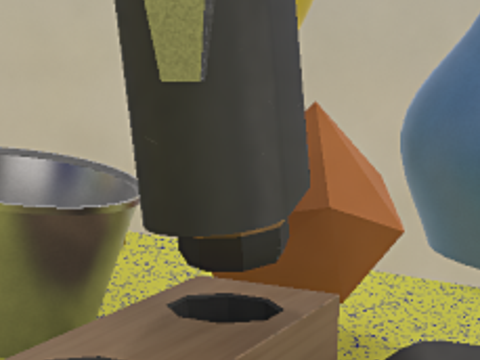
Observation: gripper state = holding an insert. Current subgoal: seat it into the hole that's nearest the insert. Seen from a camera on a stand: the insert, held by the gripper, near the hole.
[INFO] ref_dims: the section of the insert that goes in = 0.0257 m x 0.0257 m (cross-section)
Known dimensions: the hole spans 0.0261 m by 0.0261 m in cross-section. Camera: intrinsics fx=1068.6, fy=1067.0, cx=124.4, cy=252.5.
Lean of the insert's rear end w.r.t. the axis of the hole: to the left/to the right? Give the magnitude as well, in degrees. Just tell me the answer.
7° left
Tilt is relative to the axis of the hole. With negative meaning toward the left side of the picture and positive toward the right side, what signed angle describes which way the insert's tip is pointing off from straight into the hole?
+7°
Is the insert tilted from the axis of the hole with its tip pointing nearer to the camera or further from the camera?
further
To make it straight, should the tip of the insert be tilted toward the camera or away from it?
The tip should be tilted 4° toward the camera.
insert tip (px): (235, 258)
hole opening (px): (224, 307)
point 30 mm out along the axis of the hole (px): (227, 190)
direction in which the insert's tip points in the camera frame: [0.13, 0.96, 0.27]
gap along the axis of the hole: 13.0 mm
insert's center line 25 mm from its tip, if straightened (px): (238, 158)
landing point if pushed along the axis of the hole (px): (234, 308)
